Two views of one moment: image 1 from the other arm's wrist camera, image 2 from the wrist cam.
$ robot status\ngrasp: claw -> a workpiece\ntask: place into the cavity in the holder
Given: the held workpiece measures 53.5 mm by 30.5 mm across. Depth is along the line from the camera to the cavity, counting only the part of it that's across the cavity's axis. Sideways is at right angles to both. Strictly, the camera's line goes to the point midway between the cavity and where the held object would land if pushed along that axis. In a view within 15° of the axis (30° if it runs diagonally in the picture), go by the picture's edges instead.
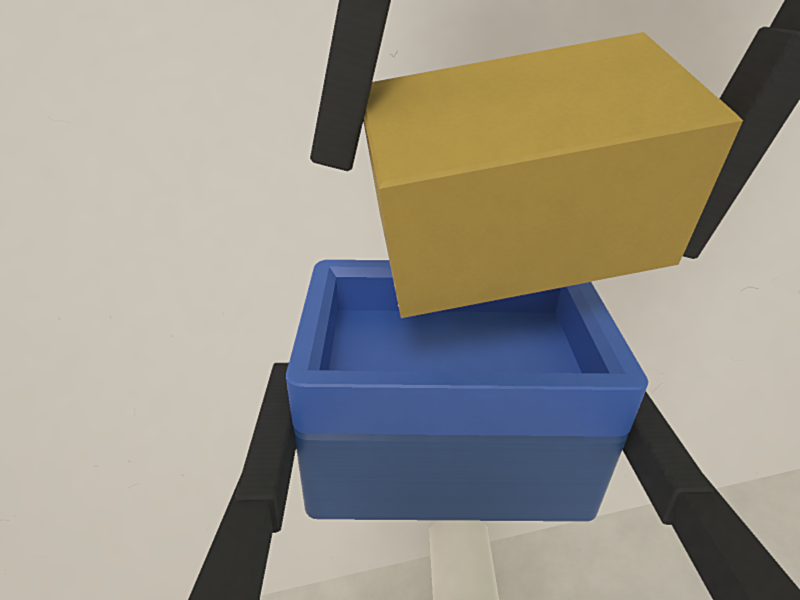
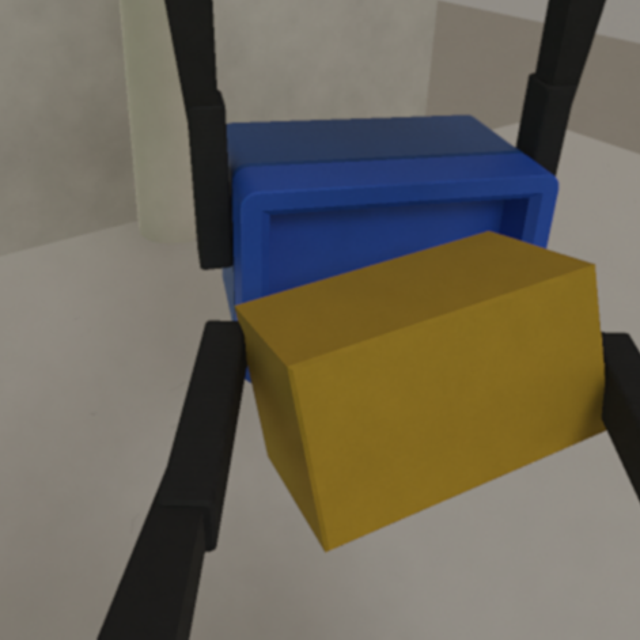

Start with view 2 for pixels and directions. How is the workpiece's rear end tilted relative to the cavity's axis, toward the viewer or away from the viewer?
Toward
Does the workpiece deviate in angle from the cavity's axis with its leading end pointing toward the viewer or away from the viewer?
Away
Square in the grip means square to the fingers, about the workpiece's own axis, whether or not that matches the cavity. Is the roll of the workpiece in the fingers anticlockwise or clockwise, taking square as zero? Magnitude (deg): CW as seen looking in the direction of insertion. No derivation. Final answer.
Anticlockwise, 13°
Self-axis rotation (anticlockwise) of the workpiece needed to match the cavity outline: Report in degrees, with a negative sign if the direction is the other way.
-8
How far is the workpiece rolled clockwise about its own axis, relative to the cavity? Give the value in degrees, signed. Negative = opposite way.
-8
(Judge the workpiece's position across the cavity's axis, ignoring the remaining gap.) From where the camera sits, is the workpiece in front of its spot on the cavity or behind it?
in front
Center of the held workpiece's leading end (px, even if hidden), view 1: (515, 239)
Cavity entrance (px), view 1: (457, 312)
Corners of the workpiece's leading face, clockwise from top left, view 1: (382, 216), (608, 174), (673, 265), (404, 316)
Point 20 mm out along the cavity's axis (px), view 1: (465, 234)
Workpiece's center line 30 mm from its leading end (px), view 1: (527, 107)
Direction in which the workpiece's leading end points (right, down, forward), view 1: [0.11, 0.64, 0.76]
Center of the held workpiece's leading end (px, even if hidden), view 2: (380, 338)
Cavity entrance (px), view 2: (401, 282)
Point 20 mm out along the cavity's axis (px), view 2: (434, 334)
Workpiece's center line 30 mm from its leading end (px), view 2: (463, 399)
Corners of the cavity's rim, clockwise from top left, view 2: (271, 218), (533, 201), (508, 334), (270, 362)
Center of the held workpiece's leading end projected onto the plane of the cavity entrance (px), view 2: (354, 288)
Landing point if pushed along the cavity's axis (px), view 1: (503, 312)
